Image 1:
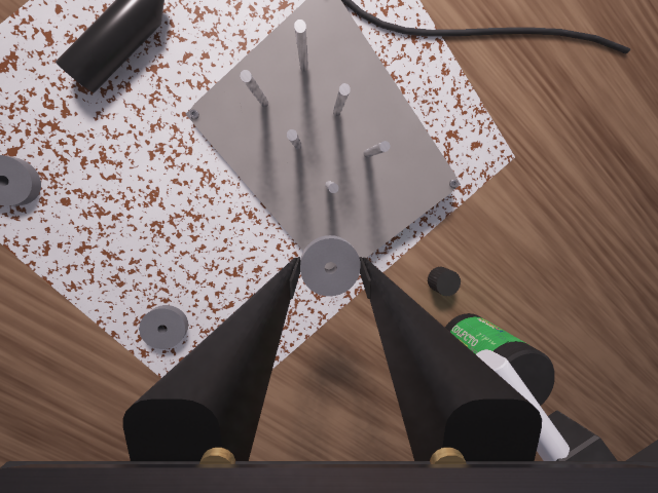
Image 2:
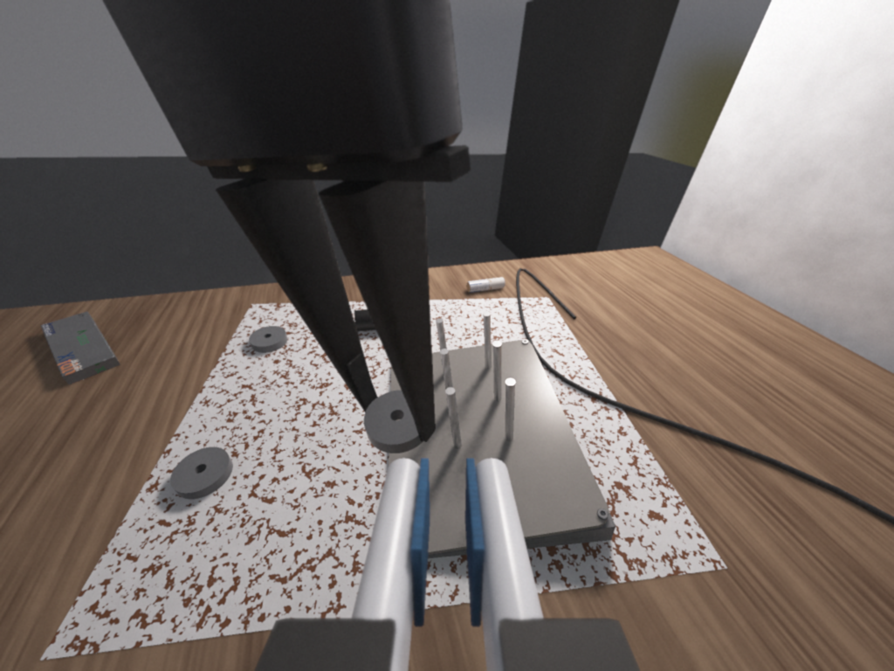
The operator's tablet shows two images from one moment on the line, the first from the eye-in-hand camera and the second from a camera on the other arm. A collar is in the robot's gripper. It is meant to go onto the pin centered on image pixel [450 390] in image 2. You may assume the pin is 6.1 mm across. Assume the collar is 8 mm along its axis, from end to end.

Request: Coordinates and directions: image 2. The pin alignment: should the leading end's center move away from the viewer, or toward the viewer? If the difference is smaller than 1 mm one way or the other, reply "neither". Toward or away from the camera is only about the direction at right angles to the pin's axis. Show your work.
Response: Leading end at (399, 424), pin at (450, 390)
Gap along the axis ≈ 14.1 mm
Pushed straight on, it lands at (404, 440)
Its miss has a component of 37.8 px toward the viewer
Scale that way ≈ 1.32 px/mm
Offset = 37.8 / 1.32 = 28.6 mm
So: Away

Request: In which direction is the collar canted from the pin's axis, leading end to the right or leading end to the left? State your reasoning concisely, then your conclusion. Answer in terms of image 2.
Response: Leading end at (399, 424)
10 mm back along its center line: (396, 413)
If it were straight, that would be at (395, 412)
The difference has a component of 0.9 px to the right
At about 1.97 px/mm, that's 0.9 / 1.97 = 0.5 mm
Its tail end leans asin(0.5 / 10) = 3° that way, so its leading end points to the left
So: Left
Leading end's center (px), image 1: (329, 263)
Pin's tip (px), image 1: (333, 188)
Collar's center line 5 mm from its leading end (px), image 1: (330, 266)
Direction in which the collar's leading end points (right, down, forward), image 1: [-0.11, -0.24, 0.97]
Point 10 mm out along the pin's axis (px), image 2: (448, 379)
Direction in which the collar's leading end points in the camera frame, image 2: [0.04, 0.76, 0.65]
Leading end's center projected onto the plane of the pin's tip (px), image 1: (328, 257)

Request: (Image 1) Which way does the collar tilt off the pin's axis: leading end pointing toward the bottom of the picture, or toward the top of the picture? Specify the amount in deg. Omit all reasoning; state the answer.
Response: 0°

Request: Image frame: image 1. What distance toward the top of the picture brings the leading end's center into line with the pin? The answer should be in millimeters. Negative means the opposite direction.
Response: 43.3

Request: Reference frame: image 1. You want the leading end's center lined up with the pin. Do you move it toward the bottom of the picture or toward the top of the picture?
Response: Up
